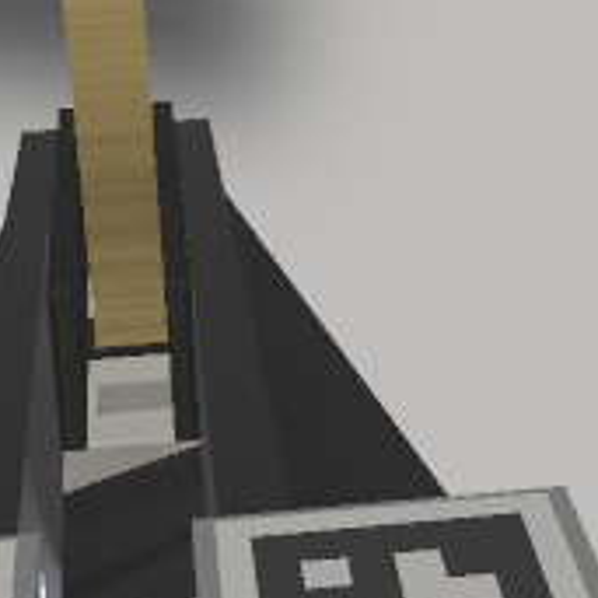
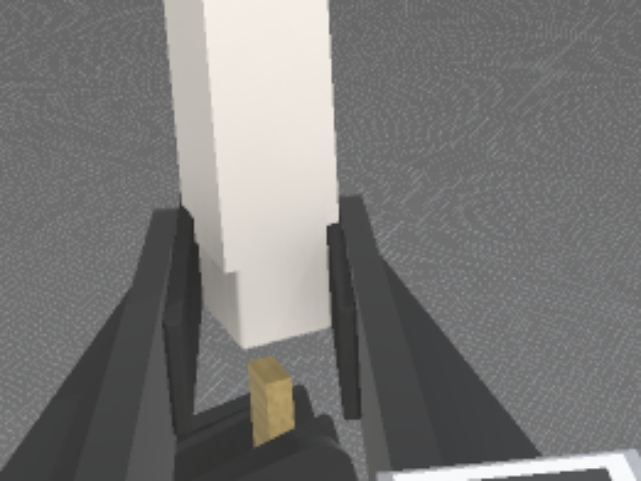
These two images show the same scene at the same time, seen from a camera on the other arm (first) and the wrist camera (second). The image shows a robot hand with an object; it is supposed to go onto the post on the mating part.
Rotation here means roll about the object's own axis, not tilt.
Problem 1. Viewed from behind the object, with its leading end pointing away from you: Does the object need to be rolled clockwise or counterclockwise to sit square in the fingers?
Clockwise
